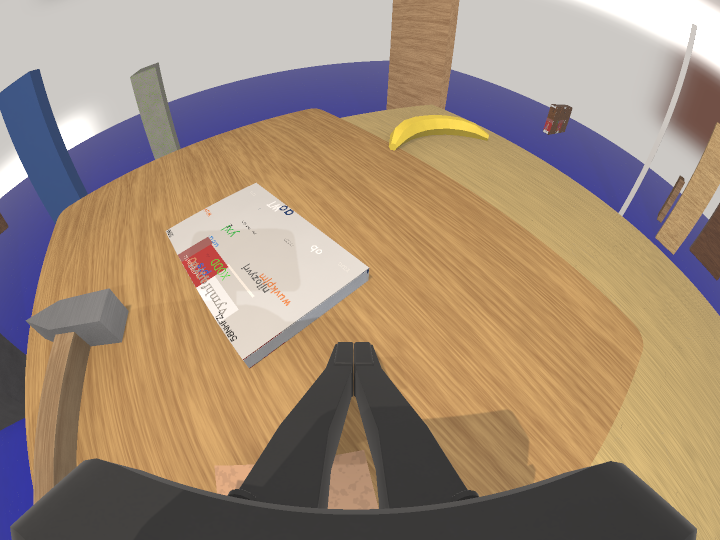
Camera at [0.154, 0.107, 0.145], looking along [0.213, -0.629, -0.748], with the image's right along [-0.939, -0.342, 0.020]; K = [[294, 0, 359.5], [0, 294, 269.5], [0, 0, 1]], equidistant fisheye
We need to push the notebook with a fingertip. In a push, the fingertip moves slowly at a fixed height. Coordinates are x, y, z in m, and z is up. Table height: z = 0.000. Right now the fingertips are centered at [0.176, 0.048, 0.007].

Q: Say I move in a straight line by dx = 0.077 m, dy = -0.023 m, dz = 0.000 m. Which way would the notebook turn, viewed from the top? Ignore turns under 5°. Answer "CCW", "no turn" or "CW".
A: CW

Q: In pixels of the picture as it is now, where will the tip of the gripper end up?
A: [253, 281]

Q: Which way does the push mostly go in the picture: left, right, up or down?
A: left
